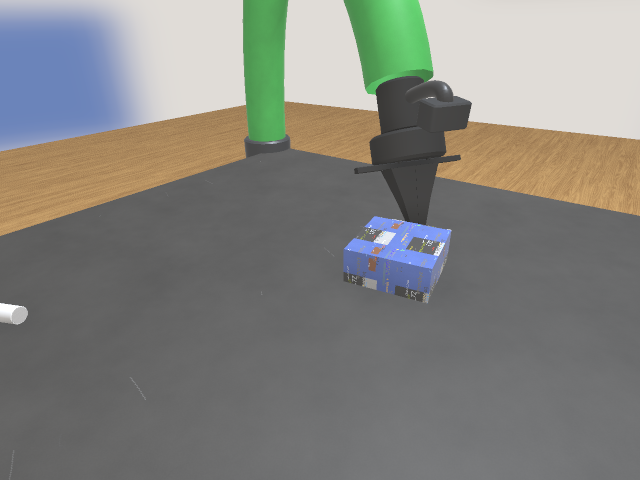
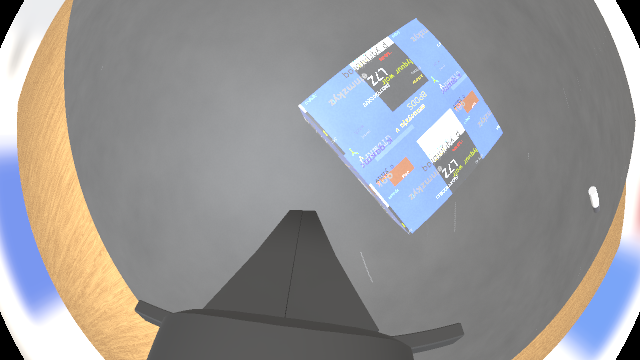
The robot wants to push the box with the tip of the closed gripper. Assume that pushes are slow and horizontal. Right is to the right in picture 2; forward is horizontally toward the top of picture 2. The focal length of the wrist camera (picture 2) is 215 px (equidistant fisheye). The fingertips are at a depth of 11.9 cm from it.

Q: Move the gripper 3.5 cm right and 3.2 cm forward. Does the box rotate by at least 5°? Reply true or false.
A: false

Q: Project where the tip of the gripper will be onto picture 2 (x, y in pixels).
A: [367, 156]

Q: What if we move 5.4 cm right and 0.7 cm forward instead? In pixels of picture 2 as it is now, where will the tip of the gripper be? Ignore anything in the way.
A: [397, 200]
